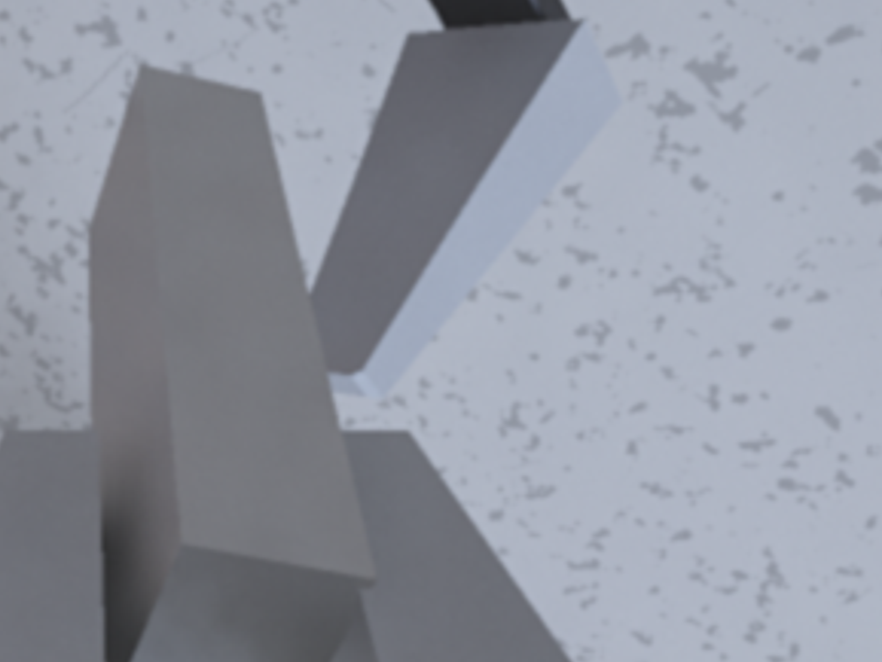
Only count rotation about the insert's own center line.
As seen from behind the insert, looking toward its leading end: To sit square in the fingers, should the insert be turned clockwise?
no
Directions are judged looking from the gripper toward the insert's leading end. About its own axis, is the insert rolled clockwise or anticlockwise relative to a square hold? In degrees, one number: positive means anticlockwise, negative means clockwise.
-14
